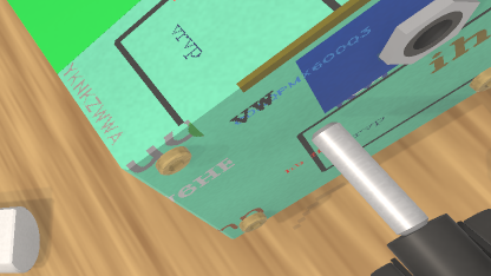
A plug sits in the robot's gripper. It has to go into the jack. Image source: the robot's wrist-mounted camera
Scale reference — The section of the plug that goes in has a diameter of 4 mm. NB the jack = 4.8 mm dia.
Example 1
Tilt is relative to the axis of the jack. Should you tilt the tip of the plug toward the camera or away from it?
away
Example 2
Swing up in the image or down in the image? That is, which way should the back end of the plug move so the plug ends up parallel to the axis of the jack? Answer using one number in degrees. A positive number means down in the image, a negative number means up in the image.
-2
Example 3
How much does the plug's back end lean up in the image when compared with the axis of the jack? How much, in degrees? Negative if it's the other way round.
-2
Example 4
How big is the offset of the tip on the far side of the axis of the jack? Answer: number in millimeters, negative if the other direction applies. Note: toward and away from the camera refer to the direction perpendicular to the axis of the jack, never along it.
-0.6
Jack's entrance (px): (432, 34)
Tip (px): (322, 128)
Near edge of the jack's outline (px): (428, 28)
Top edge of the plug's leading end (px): (332, 122)
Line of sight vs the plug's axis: 84°
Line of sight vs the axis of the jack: 68°
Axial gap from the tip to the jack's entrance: 1.9 mm
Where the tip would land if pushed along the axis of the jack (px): (313, 119)
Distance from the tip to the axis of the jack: 16.1 mm
